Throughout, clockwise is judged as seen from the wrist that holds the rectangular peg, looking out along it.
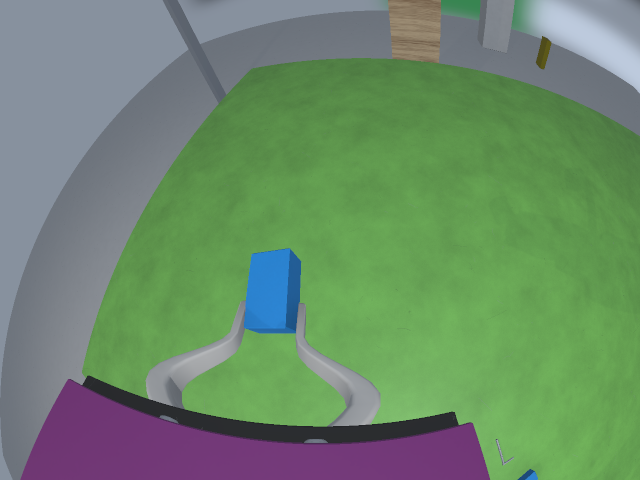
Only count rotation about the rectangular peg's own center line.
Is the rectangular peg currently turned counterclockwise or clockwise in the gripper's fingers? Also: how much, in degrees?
counterclockwise, 19 degrees
